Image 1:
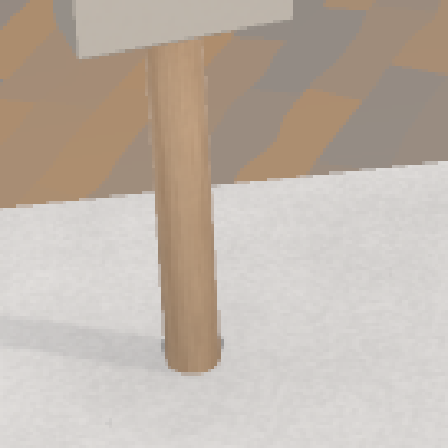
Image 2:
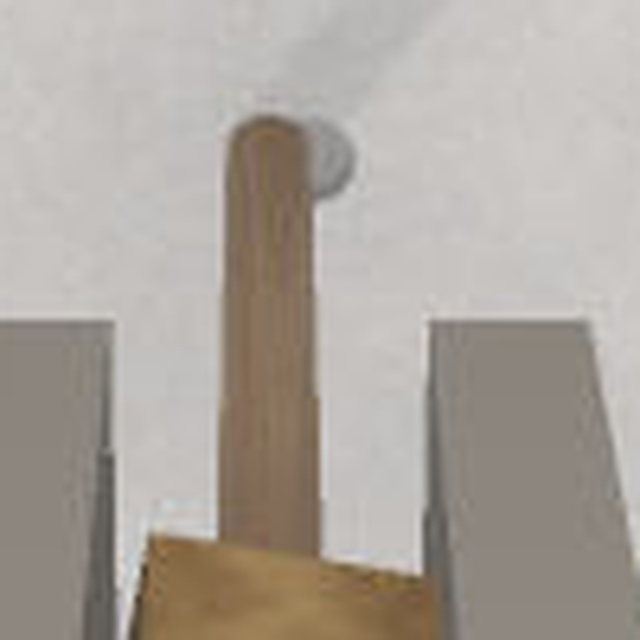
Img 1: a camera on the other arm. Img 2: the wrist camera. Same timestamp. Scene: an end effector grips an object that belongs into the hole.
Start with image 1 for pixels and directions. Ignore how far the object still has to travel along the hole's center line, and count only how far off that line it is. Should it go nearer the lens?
No
